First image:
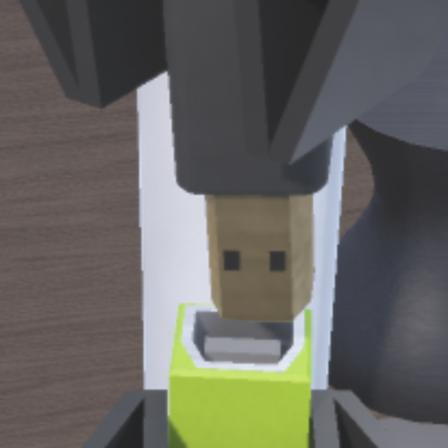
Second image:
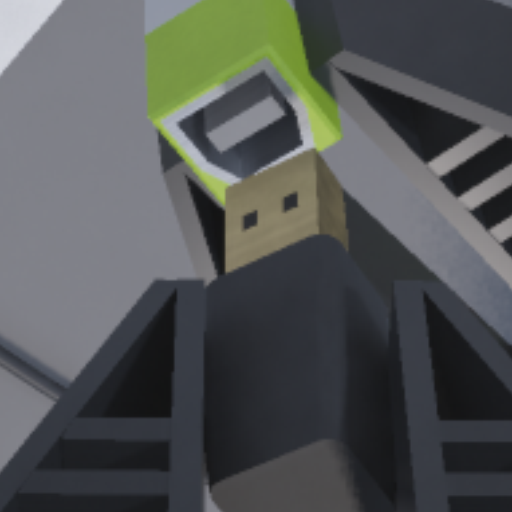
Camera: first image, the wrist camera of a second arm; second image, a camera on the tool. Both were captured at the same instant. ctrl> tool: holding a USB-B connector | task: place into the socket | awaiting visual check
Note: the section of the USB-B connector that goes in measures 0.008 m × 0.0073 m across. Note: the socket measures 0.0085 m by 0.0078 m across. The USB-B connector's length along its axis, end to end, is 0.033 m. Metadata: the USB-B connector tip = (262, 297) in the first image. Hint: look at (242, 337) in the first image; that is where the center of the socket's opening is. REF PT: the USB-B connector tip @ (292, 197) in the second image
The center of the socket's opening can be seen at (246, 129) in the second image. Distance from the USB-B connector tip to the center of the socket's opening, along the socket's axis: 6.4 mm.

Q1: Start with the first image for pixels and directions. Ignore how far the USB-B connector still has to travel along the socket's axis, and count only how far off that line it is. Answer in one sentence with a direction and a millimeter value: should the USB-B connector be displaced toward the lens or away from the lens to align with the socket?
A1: It should be displaced 3.7 mm away from the lens.
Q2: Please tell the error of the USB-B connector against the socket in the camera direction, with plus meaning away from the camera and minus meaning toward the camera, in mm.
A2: -3.7 mm
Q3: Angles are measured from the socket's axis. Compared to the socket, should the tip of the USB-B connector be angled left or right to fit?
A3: Left.
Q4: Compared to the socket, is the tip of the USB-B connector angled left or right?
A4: Right.
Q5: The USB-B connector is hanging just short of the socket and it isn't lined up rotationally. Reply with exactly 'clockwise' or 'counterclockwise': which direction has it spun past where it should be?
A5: clockwise
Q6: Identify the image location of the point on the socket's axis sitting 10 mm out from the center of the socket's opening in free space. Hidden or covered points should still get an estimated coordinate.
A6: (246, 235)
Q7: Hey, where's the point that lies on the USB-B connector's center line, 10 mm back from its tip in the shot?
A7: (257, 188)
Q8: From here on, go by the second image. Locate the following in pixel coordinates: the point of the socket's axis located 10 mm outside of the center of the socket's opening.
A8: (253, 202)
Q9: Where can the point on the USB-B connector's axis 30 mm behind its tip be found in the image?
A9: (301, 475)
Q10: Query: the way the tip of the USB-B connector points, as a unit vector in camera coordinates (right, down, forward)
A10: [0.00, -0.65, 0.76]
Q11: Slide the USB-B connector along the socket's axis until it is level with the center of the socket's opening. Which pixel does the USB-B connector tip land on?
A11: (286, 151)
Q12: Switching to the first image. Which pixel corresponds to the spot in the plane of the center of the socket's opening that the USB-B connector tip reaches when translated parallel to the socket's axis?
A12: (259, 363)
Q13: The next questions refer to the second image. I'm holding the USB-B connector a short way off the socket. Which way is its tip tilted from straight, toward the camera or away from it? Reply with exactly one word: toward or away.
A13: toward
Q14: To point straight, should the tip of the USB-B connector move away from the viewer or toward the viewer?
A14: away
